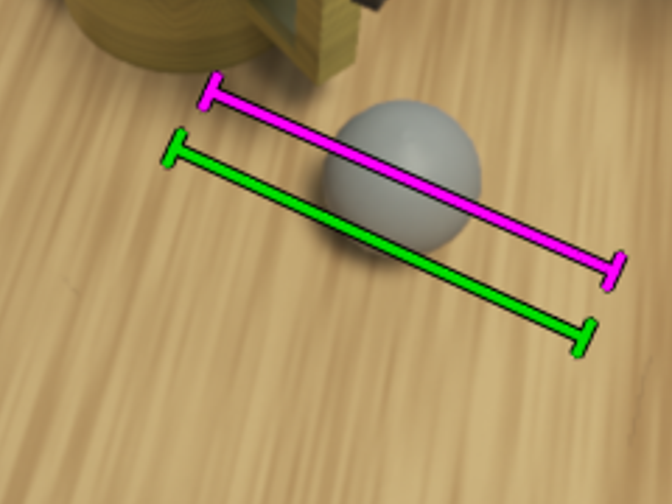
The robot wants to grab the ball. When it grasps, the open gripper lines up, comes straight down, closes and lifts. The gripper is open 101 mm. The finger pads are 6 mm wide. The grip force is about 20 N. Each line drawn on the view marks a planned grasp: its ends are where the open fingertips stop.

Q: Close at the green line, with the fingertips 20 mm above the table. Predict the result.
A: A finger catches its edge, and pushes it aside.
